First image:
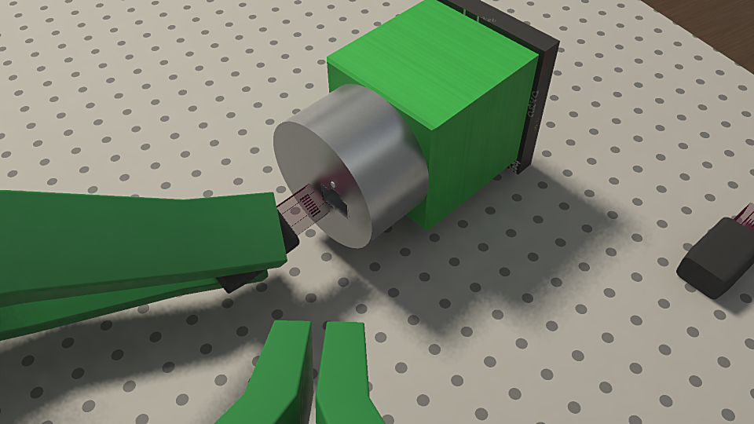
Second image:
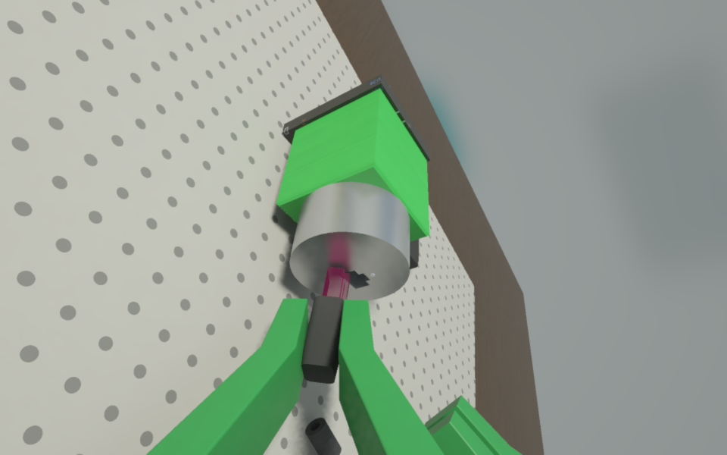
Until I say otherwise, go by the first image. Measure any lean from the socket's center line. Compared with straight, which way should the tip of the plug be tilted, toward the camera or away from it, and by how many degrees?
Away from the camera, 3°

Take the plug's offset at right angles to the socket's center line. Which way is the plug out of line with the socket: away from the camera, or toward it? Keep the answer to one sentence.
It is out of line away from the camera.

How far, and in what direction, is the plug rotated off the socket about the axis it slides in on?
32 degrees clockwise

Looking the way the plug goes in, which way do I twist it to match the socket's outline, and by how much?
Counterclockwise, 32°

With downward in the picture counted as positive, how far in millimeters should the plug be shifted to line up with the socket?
+4.0 mm
